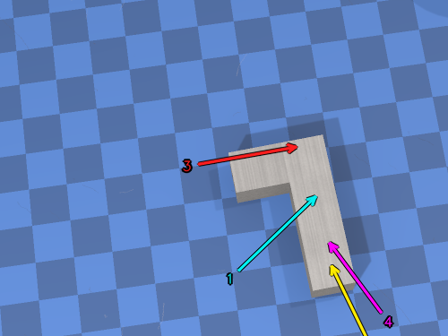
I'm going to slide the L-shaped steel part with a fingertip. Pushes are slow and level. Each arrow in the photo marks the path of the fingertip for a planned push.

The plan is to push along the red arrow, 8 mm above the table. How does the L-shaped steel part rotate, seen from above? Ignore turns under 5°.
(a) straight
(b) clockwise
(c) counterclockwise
b
